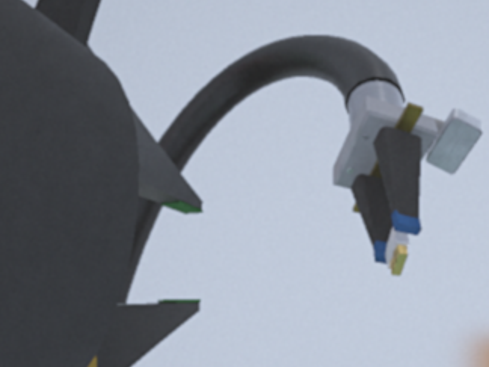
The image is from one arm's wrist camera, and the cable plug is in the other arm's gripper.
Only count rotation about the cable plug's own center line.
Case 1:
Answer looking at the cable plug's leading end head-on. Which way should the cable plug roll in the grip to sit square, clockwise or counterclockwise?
clockwise
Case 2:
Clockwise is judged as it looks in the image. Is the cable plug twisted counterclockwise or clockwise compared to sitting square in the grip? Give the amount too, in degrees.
counterclockwise, 10°
